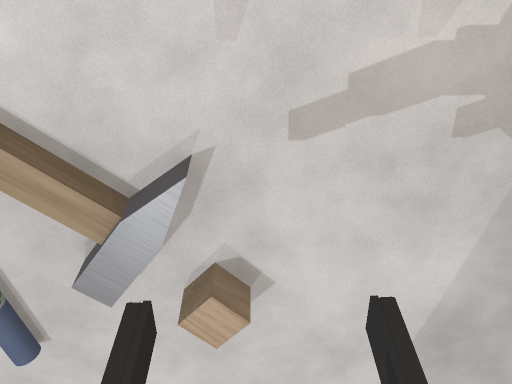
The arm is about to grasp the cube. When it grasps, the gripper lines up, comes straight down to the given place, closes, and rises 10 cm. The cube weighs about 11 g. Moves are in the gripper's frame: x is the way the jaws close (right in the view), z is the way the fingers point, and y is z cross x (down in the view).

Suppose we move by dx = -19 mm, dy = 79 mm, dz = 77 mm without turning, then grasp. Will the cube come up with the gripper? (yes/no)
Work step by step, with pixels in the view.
Open fingertips: [164, 317] and [283, 315]
Their height above the table: 20 mm
Way in: clear.
The fingers overlap it by 7 mm from their tips.
Width at the pads: 37 mm
Once gripped, the pads press on it head-on.
Weight: about 11 g
Center of mass: [215, 305], 2 mm horizontally from the middle of where it's gripped
The pads can hold that.
Answer: yes

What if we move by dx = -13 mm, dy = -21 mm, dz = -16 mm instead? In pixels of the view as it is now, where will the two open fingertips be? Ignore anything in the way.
[76, 301] and [335, 295]
